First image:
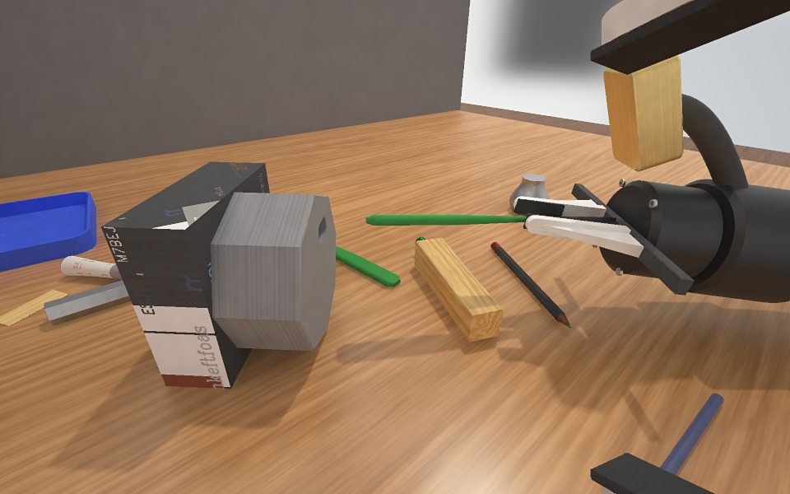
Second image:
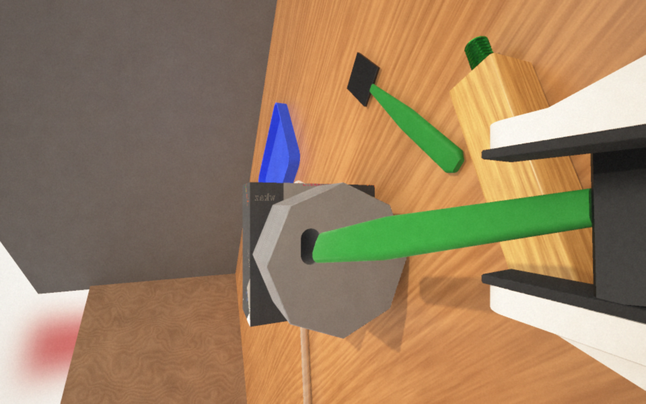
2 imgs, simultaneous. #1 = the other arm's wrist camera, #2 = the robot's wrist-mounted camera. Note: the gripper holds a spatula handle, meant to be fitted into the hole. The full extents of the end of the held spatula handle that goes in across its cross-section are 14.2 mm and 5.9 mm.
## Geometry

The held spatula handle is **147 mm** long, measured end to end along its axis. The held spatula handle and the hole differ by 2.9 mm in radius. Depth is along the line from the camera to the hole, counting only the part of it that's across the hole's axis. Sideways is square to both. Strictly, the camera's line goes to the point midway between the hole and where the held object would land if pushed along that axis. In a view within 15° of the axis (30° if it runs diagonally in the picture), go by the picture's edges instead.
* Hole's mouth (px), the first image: x=322, y=230
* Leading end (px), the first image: x=366, y=220
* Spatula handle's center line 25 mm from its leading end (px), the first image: x=409, y=219
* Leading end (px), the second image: x=317, y=248
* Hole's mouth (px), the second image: x=310, y=246
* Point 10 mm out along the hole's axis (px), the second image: x=317, y=249
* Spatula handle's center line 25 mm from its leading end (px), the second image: x=343, y=244
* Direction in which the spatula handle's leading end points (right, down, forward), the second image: [-0.42, 0.20, 0.89]
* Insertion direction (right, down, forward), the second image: [-0.38, 0.00, 0.92]
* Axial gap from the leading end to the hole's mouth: 24.8 mm
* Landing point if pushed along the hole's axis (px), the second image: x=301, y=241
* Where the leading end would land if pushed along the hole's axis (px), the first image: x=322, y=218
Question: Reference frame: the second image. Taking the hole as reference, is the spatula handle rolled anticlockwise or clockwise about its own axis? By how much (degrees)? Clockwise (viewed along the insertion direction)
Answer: Clockwise, 22 deg
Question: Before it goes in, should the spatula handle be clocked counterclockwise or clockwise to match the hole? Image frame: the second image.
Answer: counterclockwise
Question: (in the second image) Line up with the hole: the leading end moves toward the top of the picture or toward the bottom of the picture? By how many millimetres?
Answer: Down, 0.5 mm
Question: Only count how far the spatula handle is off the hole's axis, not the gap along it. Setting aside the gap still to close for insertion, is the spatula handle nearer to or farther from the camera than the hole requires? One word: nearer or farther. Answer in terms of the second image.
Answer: nearer
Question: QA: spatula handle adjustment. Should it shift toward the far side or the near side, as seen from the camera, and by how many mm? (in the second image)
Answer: Far side, 6.4 mm
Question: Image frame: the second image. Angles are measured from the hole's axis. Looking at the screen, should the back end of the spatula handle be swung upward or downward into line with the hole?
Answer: downward
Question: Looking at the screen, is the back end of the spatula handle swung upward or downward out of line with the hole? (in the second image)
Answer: upward
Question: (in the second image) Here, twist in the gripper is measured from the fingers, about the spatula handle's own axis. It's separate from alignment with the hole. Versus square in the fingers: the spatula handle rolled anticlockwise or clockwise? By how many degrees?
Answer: Clockwise, 23 deg
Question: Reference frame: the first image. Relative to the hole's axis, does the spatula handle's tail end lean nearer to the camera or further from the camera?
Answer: Further
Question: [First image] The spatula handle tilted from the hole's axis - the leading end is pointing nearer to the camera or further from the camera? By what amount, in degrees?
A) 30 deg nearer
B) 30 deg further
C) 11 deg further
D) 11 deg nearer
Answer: D
